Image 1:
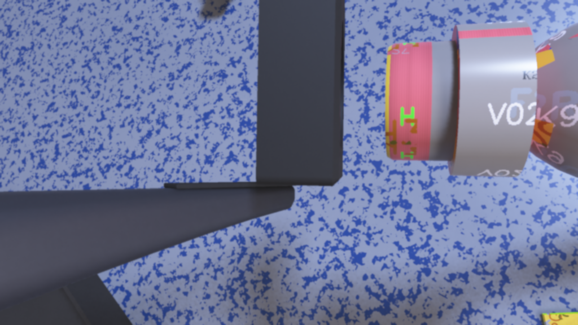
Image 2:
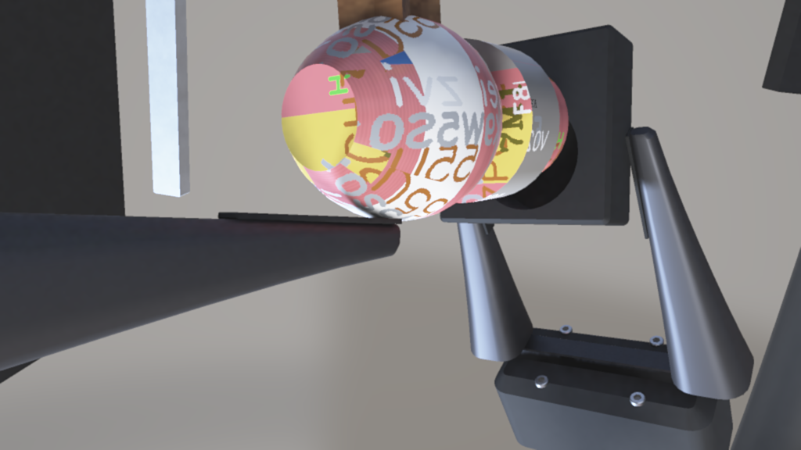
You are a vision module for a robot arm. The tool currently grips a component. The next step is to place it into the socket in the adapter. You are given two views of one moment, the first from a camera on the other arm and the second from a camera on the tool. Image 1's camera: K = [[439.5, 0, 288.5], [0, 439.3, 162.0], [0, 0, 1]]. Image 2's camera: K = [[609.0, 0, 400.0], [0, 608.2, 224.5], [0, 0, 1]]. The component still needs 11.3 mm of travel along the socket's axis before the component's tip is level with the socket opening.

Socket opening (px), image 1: [342, 85]
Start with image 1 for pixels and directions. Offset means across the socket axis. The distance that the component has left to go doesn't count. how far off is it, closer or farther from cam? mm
farther, 5.9 mm
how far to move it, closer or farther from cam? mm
closer, 5.9 mm
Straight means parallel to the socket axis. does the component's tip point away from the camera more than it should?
yes
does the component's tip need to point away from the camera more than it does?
no
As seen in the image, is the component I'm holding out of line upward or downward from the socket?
downward
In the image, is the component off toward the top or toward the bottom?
Bottom
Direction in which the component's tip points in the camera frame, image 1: [-0.96, -0.02, 0.27]
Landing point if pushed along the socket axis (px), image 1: [342, 103]
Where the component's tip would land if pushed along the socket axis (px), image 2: [536, 130]
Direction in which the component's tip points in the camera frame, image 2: [0.60, -0.12, 0.79]
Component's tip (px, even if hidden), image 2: [516, 124]
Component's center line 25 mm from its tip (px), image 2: [465, 122]
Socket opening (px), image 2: [525, 155]
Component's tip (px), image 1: [388, 102]
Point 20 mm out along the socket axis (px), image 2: [488, 146]
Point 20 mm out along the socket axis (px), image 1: [429, 85]
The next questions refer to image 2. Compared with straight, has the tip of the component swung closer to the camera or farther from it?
farther
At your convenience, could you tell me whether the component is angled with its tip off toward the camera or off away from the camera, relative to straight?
Away
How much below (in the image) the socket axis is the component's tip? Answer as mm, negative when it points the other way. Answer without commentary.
-7.1
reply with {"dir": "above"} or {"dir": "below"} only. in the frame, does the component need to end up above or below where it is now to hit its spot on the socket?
{"dir": "below"}
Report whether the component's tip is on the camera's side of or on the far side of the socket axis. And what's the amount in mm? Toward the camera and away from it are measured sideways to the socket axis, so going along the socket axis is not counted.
0.9 mm to the camera's side
